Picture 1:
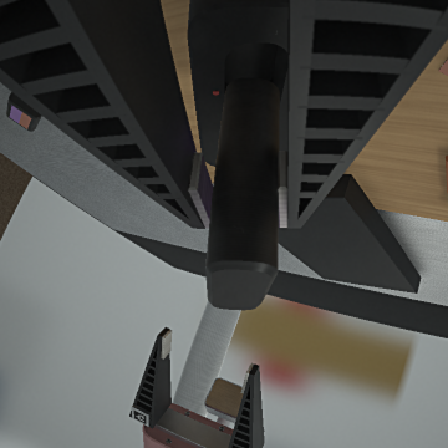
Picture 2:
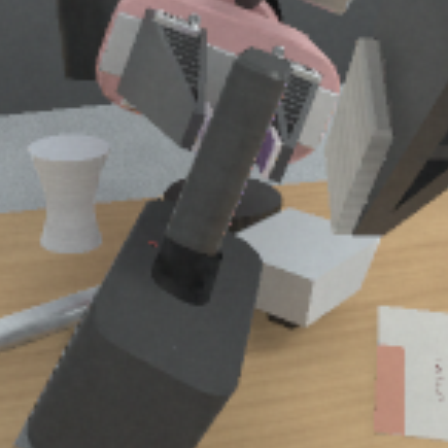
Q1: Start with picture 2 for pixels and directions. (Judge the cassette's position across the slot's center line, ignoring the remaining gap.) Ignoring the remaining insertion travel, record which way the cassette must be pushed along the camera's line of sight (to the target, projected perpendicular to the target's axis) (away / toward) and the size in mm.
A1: Away, 2.1 mm

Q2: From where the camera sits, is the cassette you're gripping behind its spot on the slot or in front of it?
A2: In front

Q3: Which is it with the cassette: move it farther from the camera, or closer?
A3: Move it farther from the camera, 2.1 mm.

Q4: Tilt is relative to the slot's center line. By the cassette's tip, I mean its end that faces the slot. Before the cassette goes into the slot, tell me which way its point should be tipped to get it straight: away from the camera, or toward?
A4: Away

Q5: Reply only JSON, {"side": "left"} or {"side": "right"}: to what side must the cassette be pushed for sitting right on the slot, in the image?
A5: {"side": "right"}

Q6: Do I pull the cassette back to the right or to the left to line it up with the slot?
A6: right

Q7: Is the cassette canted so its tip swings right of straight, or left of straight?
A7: Right

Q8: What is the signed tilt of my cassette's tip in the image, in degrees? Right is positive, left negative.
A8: 8°
